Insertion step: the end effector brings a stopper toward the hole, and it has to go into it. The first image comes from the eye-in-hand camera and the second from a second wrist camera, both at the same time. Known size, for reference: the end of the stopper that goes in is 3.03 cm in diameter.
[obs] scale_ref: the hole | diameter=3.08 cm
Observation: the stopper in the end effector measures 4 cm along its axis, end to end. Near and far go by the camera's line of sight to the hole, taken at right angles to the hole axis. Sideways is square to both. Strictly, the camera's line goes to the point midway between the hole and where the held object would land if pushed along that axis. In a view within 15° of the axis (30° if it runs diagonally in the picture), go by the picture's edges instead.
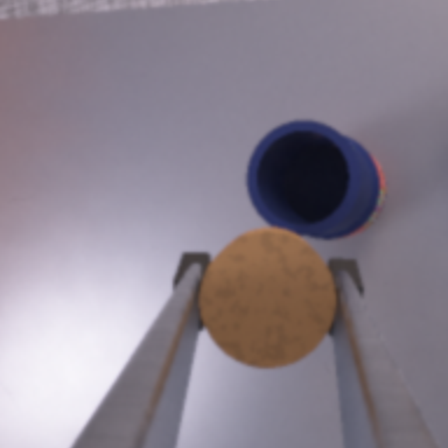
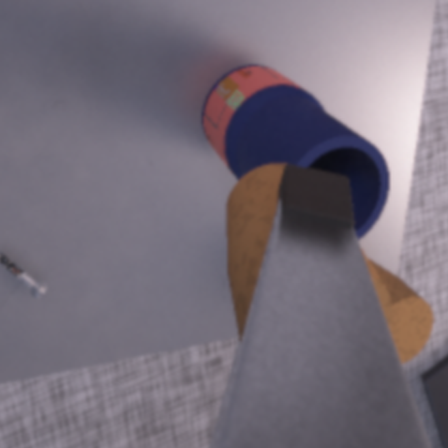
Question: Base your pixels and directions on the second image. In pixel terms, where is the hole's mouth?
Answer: (338, 194)
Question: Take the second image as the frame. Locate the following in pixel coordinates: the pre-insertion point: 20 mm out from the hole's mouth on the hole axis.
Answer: (372, 226)
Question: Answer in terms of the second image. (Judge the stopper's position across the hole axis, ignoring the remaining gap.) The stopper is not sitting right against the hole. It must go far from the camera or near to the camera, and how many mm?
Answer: Far from the camera, by 26.1 mm.
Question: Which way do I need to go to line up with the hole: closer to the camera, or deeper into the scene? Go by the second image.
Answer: Deeper into the scene.
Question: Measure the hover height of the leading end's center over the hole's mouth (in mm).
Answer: 13.7
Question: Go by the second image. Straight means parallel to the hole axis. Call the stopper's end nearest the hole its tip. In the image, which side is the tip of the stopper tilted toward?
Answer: Right
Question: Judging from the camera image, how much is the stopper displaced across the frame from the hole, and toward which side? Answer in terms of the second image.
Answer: 14.9 mm toward the left
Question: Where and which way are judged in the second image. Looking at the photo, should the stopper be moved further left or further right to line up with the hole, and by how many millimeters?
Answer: Further right, 14.9 mm
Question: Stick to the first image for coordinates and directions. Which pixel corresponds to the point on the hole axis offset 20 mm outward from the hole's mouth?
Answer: (288, 172)
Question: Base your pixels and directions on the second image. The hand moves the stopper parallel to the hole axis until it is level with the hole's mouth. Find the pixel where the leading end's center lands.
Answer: (252, 178)
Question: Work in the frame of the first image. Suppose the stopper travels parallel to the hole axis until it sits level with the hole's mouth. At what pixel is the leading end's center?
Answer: (279, 268)
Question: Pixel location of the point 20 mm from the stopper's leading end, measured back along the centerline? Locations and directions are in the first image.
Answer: (268, 284)
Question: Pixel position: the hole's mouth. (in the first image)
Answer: (302, 177)
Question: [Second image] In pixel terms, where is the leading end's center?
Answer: (269, 200)
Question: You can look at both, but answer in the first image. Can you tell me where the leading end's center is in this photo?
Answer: (269, 272)
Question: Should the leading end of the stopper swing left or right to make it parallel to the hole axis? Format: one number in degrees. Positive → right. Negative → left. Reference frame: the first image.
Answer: 14
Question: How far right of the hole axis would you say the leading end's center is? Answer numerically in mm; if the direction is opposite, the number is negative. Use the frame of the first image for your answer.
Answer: -7.4
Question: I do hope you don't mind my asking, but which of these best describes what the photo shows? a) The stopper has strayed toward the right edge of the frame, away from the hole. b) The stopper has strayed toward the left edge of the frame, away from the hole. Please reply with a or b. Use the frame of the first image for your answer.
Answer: b
